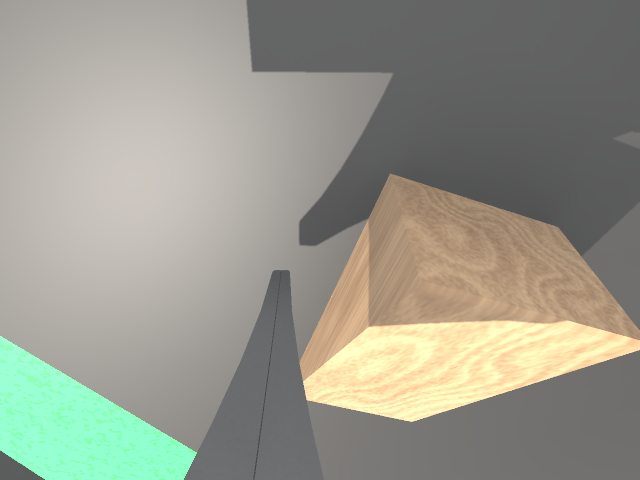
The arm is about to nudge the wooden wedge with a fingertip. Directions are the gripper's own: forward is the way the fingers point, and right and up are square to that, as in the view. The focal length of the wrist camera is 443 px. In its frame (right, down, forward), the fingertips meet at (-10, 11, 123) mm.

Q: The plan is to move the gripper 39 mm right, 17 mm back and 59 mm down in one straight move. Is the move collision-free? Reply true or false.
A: false

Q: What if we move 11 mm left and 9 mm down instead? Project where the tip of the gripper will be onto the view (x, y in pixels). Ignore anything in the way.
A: (246, 304)

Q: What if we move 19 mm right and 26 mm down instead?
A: (347, 344)

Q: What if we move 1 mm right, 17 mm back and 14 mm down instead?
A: (282, 363)

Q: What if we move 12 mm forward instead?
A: (285, 253)

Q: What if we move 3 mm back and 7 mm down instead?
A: (282, 306)
